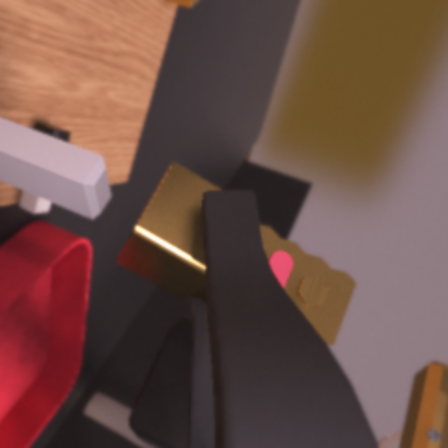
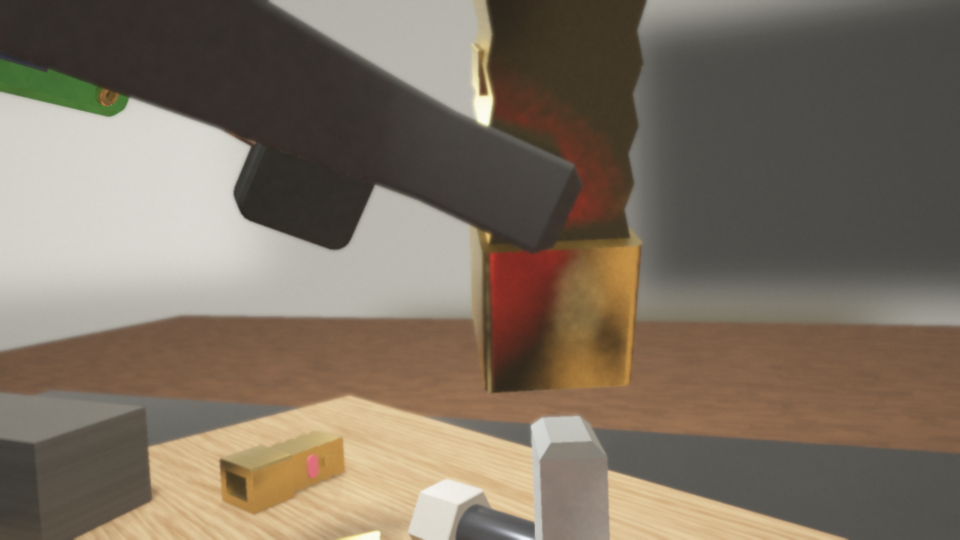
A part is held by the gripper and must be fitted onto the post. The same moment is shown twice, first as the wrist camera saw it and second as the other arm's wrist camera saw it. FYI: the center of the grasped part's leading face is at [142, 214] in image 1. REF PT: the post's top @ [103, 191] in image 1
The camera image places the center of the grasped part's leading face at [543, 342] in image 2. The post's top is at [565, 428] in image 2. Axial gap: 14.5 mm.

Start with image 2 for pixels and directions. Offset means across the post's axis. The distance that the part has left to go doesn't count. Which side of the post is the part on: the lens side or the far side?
the far side
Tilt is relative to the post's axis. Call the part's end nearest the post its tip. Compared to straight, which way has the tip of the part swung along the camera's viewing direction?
Away from the camera
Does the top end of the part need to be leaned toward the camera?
No
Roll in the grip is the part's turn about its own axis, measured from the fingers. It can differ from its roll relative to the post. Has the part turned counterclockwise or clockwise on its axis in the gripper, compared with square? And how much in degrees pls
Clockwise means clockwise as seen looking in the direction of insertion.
counterclockwise, 12°
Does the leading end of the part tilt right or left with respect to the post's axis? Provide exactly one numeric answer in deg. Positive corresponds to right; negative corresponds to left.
-3
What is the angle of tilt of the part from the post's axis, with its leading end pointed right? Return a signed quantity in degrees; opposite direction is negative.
-3
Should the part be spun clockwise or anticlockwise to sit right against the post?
clockwise
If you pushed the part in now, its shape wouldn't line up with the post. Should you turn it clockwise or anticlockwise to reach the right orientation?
Turn it clockwise.
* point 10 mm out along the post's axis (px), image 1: [133, 203]
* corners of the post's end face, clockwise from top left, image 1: [105, 168], [111, 196], [100, 212], [93, 185]
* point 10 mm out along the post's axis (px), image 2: [563, 369]
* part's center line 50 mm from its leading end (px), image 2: [550, 30]
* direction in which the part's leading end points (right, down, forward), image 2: [0.02, 0.92, 0.38]
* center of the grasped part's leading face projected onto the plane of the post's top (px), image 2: [546, 426]
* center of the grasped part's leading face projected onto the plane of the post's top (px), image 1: [96, 196]
